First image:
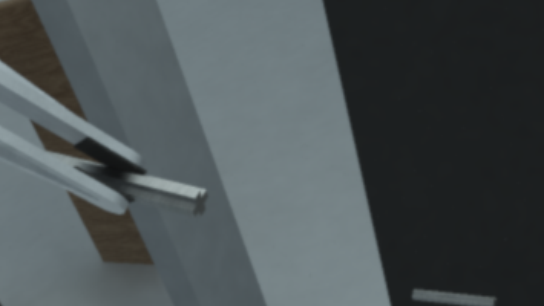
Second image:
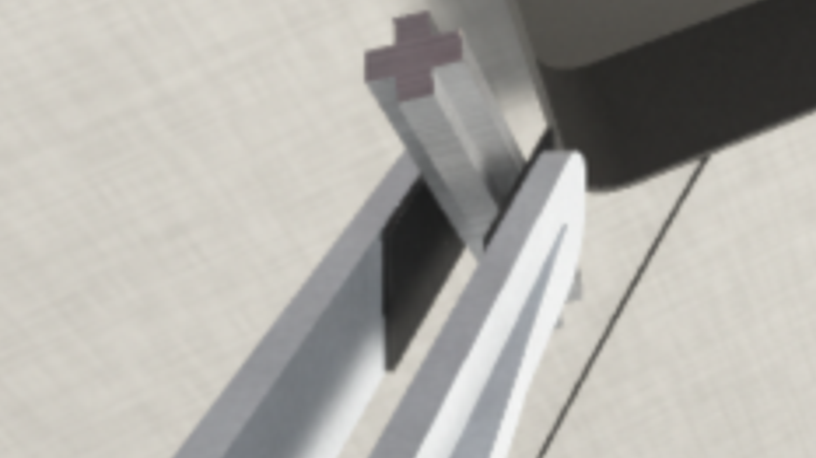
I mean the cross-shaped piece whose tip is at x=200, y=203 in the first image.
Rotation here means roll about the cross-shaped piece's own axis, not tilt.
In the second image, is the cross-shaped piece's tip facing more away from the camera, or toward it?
away
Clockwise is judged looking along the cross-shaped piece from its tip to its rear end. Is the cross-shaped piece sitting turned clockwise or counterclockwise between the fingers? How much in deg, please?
17 degrees clockwise
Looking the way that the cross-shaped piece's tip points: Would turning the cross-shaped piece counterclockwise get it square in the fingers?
no
